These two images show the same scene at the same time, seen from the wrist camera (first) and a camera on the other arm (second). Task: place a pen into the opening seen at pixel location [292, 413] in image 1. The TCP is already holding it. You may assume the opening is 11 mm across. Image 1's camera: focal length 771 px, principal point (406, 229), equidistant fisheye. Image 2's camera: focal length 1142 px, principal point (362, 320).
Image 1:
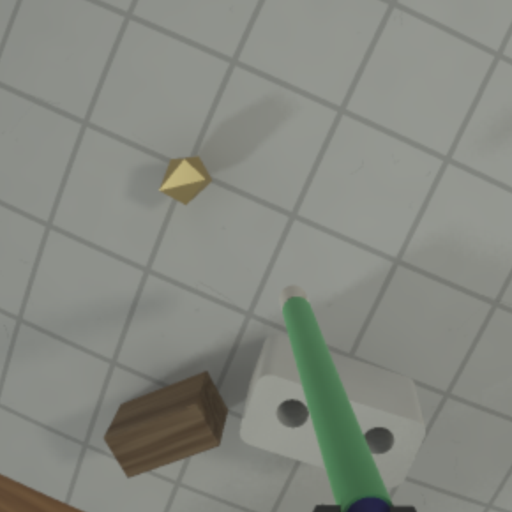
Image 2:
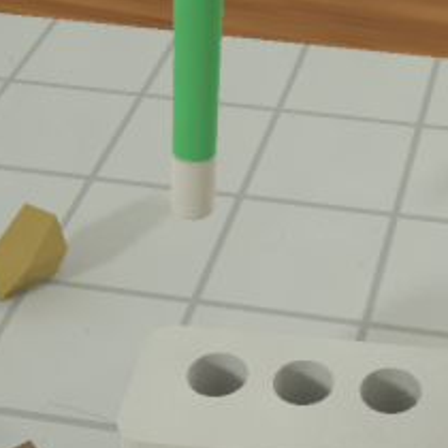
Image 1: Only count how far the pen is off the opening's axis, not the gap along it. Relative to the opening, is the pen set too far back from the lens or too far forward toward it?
Too far forward toward the lens, 43.0 mm.

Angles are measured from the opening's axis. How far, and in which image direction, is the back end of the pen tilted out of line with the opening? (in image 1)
7° to the right

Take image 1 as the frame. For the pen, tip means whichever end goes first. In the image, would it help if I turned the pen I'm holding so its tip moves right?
Yes

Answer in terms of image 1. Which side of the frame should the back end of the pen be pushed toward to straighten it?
Left

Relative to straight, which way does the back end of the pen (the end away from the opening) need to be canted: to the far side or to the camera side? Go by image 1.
Far side

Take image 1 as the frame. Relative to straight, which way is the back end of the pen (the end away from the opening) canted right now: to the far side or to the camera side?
Camera side

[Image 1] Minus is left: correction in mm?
3.9 mm

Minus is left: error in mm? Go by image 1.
-3.9 mm
